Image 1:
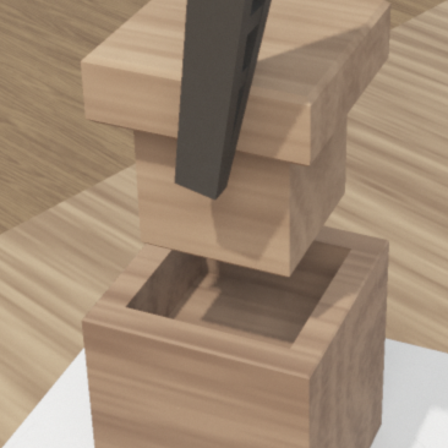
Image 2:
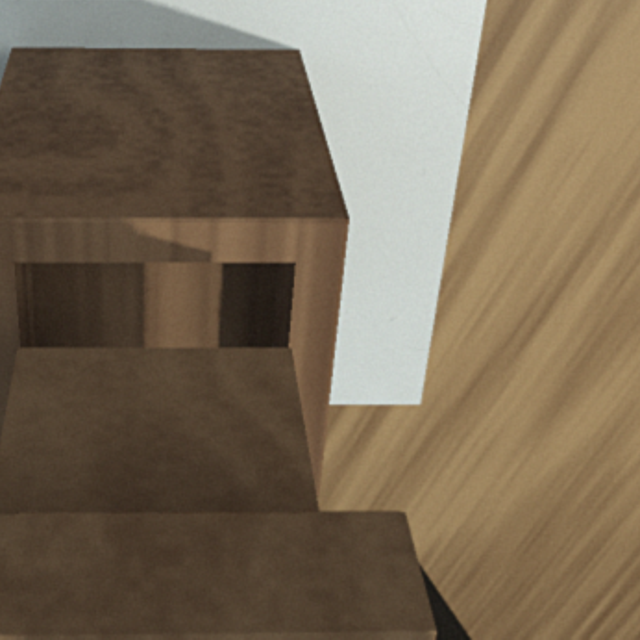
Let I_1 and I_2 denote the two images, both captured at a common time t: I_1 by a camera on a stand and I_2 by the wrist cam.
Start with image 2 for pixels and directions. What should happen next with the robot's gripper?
It's lined up and straight, so push it straight in.
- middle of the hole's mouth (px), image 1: (241, 277)
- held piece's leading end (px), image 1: (245, 221)
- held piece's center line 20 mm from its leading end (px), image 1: (244, 128)
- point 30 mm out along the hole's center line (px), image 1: (238, 142)
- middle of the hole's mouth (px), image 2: (155, 371)
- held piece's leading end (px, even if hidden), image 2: (154, 441)
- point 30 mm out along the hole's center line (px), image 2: (154, 574)
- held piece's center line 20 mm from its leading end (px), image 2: (153, 593)
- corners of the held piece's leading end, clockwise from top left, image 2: (30, 349), (278, 349), (265, 524), (42, 525)
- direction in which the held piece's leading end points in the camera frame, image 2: [-0.03, -0.47, 0.88]
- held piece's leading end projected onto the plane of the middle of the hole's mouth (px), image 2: (154, 364)
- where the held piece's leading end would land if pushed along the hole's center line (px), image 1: (247, 278)
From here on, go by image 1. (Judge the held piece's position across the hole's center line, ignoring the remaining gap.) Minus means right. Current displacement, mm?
-1 mm
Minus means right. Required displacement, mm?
1 mm
